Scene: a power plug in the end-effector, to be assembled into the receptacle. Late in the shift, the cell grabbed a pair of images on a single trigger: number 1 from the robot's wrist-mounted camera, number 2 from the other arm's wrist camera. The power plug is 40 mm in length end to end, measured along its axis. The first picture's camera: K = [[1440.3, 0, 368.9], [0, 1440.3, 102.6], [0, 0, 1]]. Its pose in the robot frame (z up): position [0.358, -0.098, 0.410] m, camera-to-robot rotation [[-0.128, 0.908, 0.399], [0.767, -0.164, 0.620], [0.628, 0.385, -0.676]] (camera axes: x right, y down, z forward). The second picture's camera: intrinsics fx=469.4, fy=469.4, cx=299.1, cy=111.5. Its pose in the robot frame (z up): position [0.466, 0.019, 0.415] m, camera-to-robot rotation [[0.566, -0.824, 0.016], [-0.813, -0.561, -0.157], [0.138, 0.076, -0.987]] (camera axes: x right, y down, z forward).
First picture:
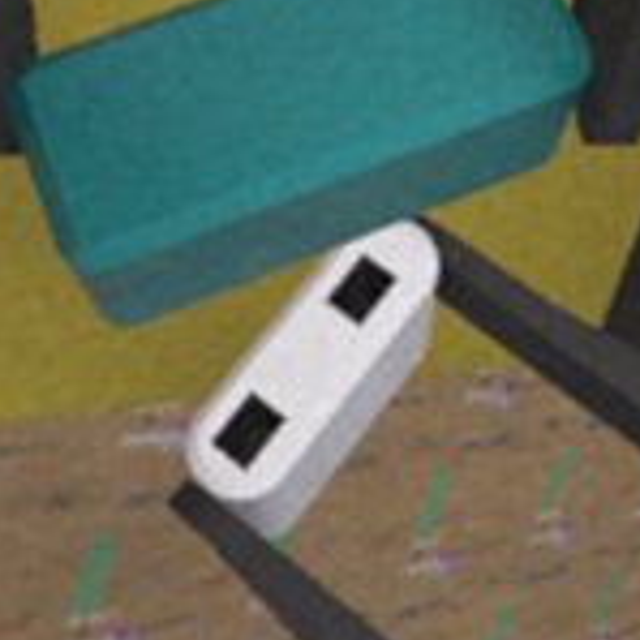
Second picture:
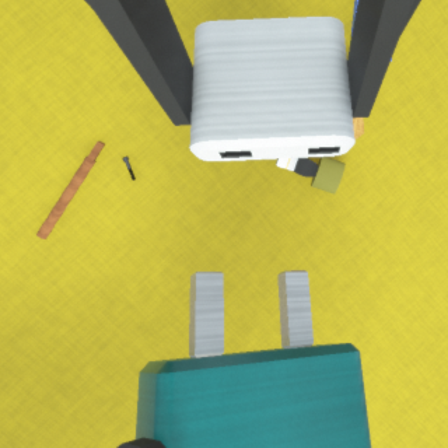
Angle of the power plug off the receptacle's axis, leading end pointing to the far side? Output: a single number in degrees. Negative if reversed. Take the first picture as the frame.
3

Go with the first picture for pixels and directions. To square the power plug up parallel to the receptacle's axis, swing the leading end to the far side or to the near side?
Near side

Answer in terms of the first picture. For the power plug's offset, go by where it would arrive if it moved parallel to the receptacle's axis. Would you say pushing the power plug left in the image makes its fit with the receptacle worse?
No

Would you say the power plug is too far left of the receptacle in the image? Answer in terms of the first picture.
No

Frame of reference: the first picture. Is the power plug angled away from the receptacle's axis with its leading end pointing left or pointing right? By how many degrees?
1 degree left

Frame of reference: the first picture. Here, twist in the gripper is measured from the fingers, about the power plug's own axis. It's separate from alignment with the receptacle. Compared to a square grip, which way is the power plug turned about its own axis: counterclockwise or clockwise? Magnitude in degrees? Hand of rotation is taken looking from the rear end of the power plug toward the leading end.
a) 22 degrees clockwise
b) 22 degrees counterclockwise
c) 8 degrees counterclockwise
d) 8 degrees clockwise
b

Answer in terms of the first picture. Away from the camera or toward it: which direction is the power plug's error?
Away from the camera.

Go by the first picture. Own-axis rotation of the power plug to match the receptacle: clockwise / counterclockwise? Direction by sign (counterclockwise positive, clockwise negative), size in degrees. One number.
30

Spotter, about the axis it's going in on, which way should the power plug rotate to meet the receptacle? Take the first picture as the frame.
Counterclockwise
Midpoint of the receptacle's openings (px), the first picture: (306, 358)
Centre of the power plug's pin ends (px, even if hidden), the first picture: (309, 212)
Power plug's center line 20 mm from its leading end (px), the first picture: (305, 149)
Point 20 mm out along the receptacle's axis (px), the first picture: (298, 312)
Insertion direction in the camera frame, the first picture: [0.00, 0.42, 0.91]
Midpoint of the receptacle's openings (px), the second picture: (280, 152)
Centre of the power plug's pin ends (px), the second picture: (251, 271)
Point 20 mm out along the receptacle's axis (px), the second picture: (282, 234)
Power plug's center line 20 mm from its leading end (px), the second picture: (255, 368)
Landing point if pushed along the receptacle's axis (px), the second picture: (250, 159)
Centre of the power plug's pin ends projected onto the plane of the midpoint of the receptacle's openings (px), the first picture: (318, 289)

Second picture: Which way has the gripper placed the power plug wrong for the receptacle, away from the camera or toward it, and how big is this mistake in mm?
Away from the camera, 4.7 mm.

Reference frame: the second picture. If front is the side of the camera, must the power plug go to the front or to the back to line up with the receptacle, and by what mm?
To the front, 4.7 mm.
